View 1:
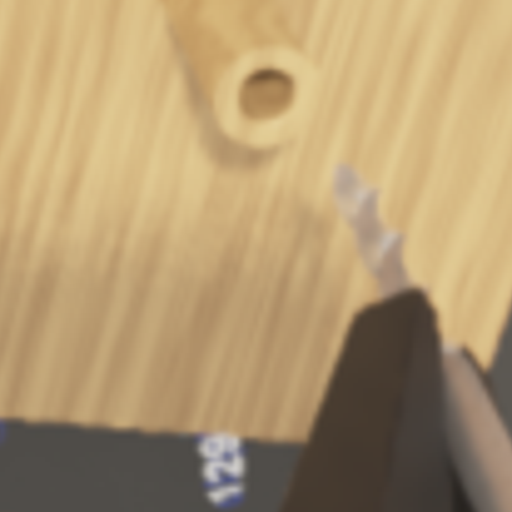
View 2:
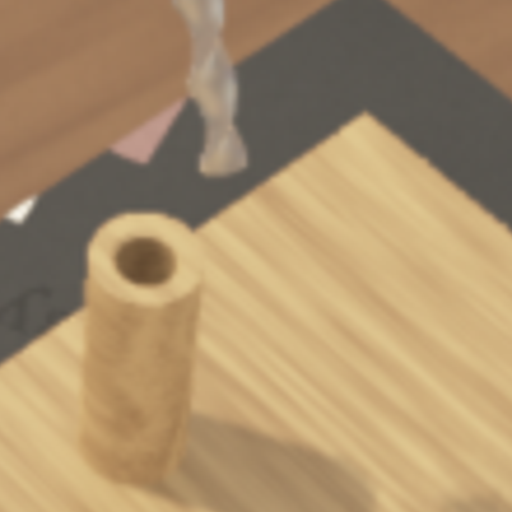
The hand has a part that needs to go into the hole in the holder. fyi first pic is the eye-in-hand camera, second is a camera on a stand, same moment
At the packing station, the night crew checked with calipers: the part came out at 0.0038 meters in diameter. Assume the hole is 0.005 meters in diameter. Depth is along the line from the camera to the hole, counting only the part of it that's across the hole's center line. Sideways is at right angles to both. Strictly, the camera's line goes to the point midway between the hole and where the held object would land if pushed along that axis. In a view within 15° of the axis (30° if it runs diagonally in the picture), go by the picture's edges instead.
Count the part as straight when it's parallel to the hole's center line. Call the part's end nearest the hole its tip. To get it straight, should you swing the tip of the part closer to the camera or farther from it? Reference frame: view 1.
closer
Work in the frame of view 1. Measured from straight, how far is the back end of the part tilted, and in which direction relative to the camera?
9.5°, toward the camera
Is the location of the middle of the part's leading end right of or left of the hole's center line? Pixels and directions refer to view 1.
Right
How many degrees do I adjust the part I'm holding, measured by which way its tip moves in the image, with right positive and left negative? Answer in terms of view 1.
-1.5°
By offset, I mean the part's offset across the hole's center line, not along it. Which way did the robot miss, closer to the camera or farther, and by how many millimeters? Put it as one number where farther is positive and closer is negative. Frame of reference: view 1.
+5.2 mm
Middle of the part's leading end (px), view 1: (350, 180)
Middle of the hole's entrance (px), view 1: (268, 97)
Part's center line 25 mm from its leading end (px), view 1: (413, 310)
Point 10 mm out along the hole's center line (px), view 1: (298, 154)
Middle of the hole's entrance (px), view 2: (146, 258)
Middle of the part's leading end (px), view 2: (223, 165)
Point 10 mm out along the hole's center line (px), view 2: (153, 174)
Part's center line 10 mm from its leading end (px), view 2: (210, 79)
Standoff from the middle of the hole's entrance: 8.9 mm
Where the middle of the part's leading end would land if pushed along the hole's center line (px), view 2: (216, 240)
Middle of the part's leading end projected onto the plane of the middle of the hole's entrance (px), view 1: (322, 128)
